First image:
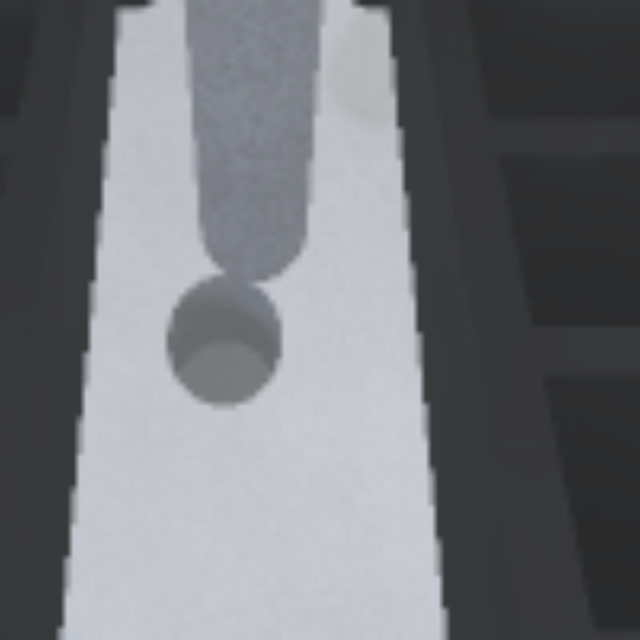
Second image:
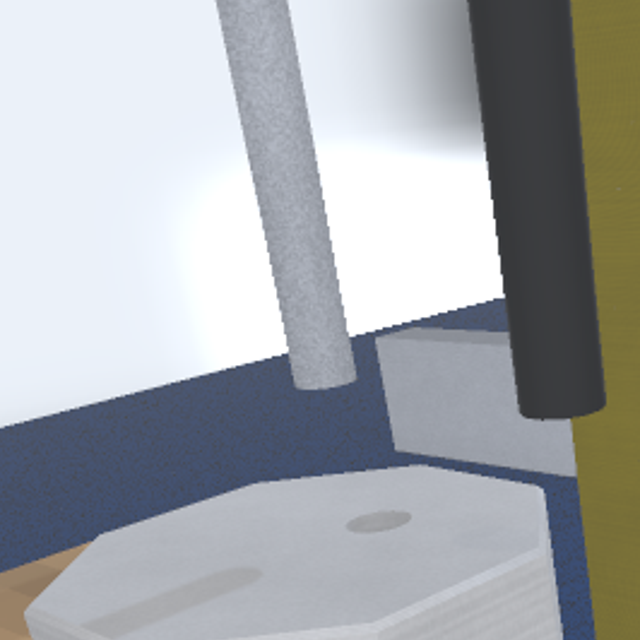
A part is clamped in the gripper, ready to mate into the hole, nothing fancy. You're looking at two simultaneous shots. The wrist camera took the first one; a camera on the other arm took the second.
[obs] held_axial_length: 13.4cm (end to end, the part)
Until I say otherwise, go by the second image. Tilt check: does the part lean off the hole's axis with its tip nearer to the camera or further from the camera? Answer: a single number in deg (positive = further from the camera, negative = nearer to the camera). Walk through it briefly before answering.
If it were straight, the part would be seen about 79° from end-on
It's seen about 79° from end-on
Its back end leans 79 - 79 = 0°
=> 0
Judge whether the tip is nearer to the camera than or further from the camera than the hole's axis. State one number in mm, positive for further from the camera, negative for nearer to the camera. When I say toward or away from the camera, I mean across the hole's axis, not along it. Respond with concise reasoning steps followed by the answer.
The second image: tip at (326, 382), hole at (378, 521)
The first image: tip at (253, 222), hole at (224, 339)
Let g be the gap along the axis, d the offset away from the second image's camera, and s the offset to the right in the second image
s ≈ -4.0 mm
In the second image it looks 23.1 mm out along the axis: 0.95 g + 0.3 d = 23.1
In the first image it looks 9.0 mm out along the axis: 0.21 g - 0.91 d - 0.36 s = 9.0
Solving: g = 25.1 mm, d = -2.5 mm
=> -2.5
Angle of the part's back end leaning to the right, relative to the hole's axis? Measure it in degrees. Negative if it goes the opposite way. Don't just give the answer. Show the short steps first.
Tip at (326, 382)
50 mm back along its center line: (257, 29)
If it were straight, that would be at (255, 29)
The difference has a component of 2.5 px to the right
At about 7.26 px/mm, that's 2.5 / 7.26 = 0.3 mm
Its back end leans asin(0.3 / 50) = 0° that way
=> 0
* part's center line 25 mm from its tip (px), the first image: (253, 133)
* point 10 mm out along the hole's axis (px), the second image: (367, 465)
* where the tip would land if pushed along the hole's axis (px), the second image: (356, 530)
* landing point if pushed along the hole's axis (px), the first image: (251, 294)
